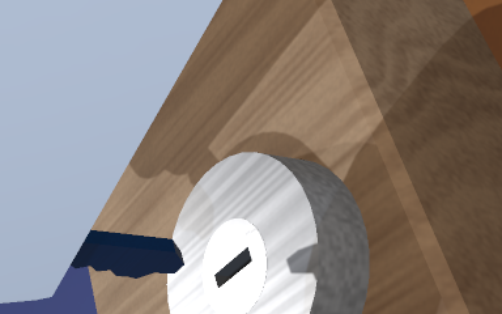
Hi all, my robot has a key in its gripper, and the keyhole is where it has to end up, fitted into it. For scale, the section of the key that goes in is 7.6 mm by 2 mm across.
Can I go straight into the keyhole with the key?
Yes. It's lined up and straight, so guide it straight in.
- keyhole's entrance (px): [232, 268]
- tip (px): [178, 262]
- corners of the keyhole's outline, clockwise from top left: [214, 274], [248, 246], [252, 261], [218, 288]
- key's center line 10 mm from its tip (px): [111, 255]
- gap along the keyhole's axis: 8.7 mm
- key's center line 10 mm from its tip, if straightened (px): [111, 255]
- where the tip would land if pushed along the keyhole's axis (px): [232, 268]
